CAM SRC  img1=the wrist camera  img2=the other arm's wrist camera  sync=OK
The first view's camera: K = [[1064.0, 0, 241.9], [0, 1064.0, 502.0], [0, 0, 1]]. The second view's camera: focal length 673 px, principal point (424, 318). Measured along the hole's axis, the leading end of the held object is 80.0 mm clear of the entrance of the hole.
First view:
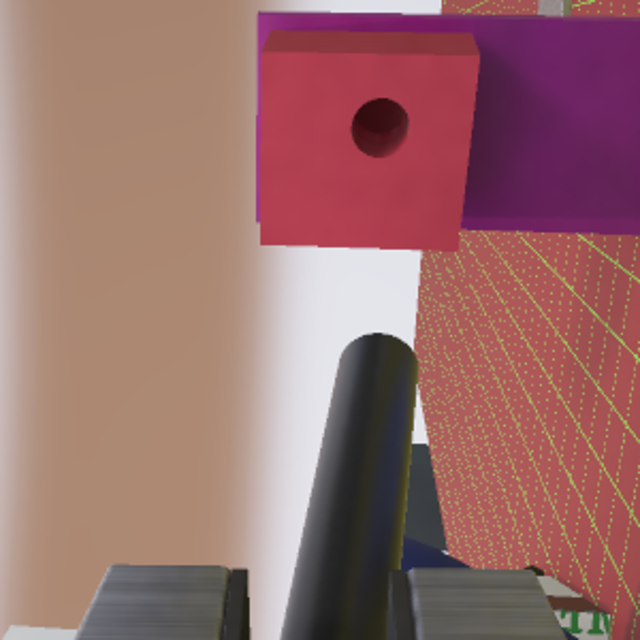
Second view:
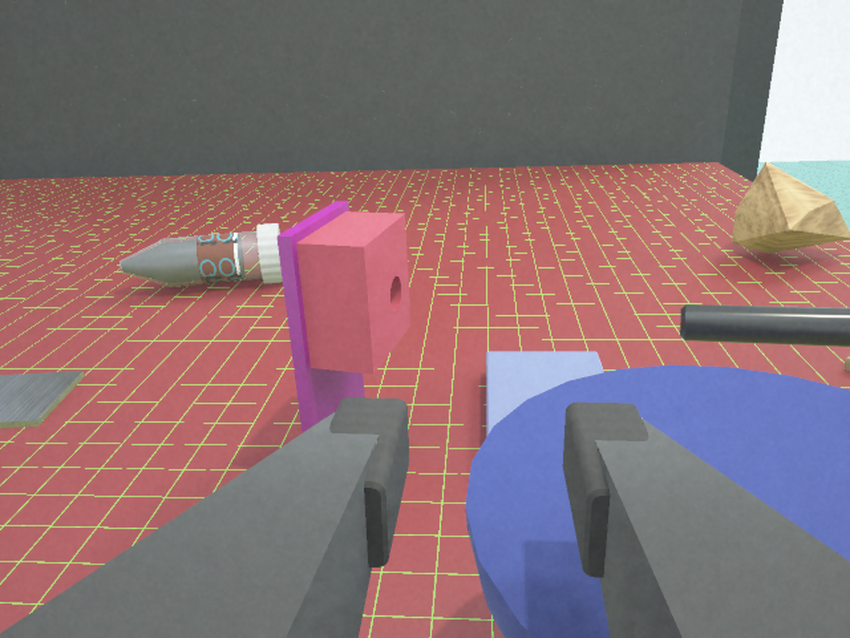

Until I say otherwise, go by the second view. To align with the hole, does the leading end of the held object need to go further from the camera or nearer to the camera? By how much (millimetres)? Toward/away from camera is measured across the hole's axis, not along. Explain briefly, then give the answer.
The second view: leading end at (680, 322), hole at (395, 293)
The first view: leading end at (379, 364), hole at (380, 128)
Let g be the gap along the axis, d the offset away from the second view's camera, and s the offset downward in the second view
s ≈ 2.4 mm
In the second view it looks 74.0 mm out along the axis: 0.95 g + 0.32 d = 74.0
In the first view it looks 26.3 mm out along the axis: 0.25 g - 0.86 d + 0.44 s = 26.3
Solving: g = 80.0 mm, d = -6.1 mm
Answer: further, 6.1 mm
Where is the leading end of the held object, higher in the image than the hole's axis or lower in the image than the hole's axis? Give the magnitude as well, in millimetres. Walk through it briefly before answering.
Leading end at (680, 322), hole at (395, 293)
Gap along the axis ≈ 80.0 mm
Pushed straight in, it lands at (389, 301)
Its miss has a component of 8.1 px toward the bottom of the picture
Scale that way ≈ 3.38 px/mm
Offset = 8.1 / 3.38 = 2.4 mm
Answer: lower, 2.4 mm
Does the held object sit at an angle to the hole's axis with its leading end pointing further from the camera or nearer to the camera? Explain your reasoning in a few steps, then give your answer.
If it were straight, the held object would be seen about 95° from end-on
It's seen about 90° from end-on
Its back end leans 95 - 90 = 5° nearer to the camera, so its leading end points further from the camera
Answer: further
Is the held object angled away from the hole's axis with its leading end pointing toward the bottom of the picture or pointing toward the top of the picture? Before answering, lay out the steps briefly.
Leading end at (680, 322)
30 mm back along its center line: (812, 326)
If it were straight, that would be at (809, 332)
The difference has a component of 5.9 px toward the top of the picture
At about 4.08 px/mm, that's 5.9 / 4.08 = 1.4 mm
Its back end leans asin(1.4 / 30) = 3° that way, so its leading end points toward the bottom of the picture
Answer: down
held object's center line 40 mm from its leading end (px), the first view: (345, 585)
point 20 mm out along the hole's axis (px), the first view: (380, 161)
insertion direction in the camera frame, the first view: [0.10, -0.56, 0.82]
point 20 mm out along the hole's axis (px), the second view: (460, 297)
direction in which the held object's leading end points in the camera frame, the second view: [-0.94, -0.03, 0.35]
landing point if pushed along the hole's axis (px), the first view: (378, 164)
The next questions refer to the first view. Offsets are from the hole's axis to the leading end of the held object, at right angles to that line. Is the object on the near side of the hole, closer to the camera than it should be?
No
